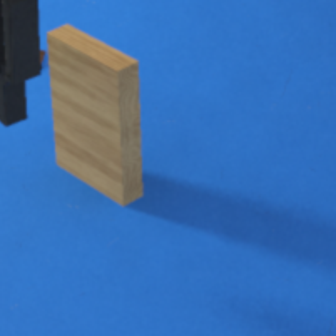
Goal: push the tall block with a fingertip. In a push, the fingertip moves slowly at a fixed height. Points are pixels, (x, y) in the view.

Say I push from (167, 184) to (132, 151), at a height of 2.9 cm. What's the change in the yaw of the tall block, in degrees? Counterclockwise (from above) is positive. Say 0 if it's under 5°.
6
